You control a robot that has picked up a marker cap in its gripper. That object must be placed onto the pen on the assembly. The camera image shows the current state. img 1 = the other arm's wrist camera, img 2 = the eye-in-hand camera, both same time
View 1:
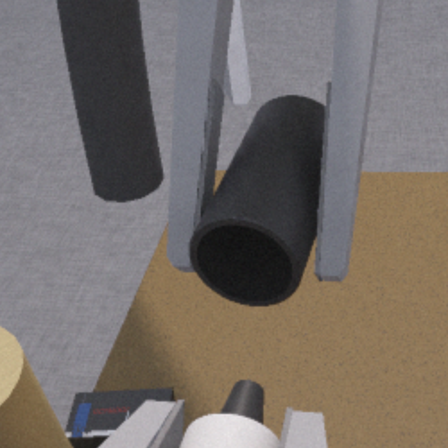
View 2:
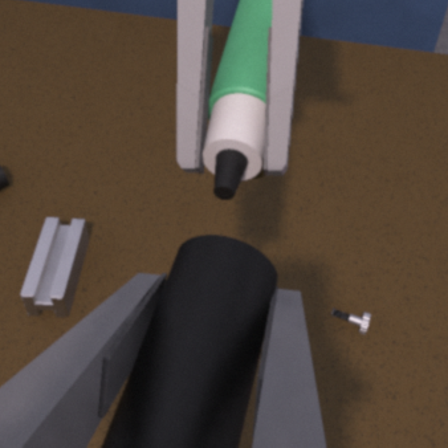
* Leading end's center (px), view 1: (244, 264)
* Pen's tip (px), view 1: (248, 390)
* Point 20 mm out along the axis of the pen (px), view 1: (274, 289)
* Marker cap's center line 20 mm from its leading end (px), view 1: (276, 187)
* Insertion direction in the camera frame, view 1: [-0.16, 0.52, -0.84]
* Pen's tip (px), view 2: (223, 193)
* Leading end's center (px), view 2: (227, 267)
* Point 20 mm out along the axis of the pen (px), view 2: (203, 278)
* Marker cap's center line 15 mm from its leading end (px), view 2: (202, 347)
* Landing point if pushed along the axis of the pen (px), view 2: (245, 180)
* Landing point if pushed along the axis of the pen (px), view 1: (213, 363)
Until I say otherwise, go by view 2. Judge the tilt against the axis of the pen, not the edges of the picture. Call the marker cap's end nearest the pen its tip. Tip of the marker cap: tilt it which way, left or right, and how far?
5° to the left
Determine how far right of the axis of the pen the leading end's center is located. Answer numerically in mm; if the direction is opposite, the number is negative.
3.8
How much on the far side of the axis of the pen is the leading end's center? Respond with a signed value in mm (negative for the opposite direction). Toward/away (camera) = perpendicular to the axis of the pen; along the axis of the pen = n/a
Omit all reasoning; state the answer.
-5.5
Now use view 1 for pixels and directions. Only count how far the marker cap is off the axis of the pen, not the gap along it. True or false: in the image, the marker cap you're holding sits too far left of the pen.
True
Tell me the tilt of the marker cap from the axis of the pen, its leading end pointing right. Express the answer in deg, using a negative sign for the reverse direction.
-5
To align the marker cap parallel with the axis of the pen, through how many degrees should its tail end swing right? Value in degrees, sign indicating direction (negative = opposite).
-5
